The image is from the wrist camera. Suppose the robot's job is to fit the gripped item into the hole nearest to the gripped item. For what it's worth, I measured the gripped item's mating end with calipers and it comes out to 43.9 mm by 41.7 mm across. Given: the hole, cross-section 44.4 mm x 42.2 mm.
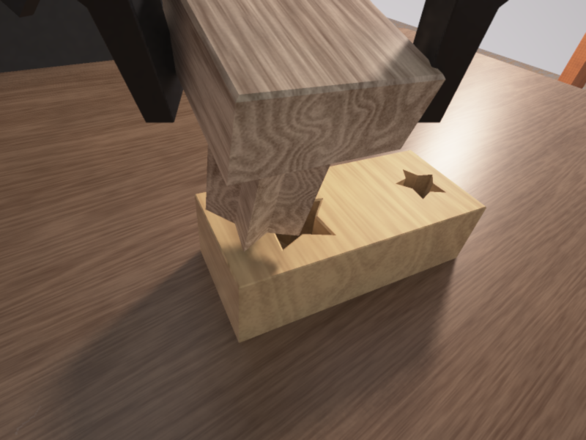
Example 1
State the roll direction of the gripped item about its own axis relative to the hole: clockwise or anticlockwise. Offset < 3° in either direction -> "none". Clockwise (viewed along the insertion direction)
none
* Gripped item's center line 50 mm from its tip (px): (275, 131)
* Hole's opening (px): (291, 216)
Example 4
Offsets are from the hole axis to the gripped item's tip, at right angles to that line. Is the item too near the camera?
Yes
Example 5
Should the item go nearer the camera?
No
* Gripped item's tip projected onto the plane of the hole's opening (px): (255, 228)
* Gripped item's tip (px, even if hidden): (256, 212)
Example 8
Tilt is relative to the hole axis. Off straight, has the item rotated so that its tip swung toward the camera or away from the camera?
Away from the camera
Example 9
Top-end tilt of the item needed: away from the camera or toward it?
The top end needs tilting 13° away from the camera.
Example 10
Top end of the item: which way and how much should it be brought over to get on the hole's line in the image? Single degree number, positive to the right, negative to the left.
-7°
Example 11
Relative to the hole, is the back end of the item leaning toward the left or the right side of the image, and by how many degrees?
Toward the right side, 7 degrees
